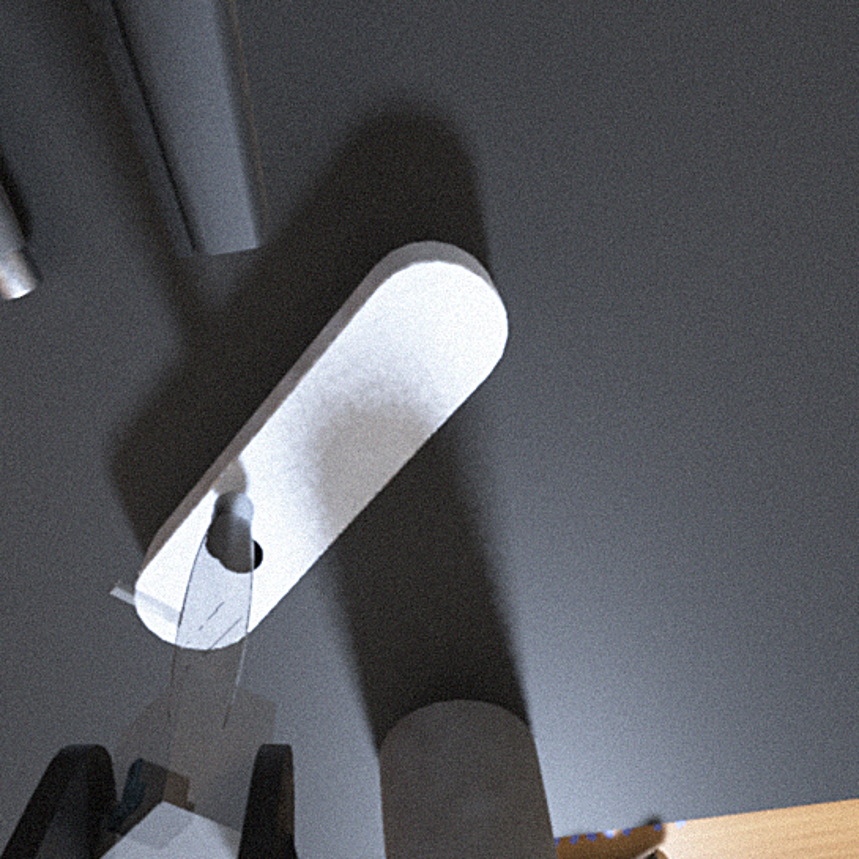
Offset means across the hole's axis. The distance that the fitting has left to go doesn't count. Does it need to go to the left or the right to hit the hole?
right

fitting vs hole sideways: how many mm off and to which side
2.7 mm, left

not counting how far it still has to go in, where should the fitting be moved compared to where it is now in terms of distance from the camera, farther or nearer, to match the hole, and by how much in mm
farther, 9.6 mm

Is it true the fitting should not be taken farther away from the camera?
No

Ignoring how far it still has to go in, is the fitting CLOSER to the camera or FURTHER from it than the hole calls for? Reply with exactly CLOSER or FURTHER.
CLOSER

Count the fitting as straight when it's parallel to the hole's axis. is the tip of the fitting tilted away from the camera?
no

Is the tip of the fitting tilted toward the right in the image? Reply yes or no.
no

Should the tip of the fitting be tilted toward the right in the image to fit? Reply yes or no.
yes
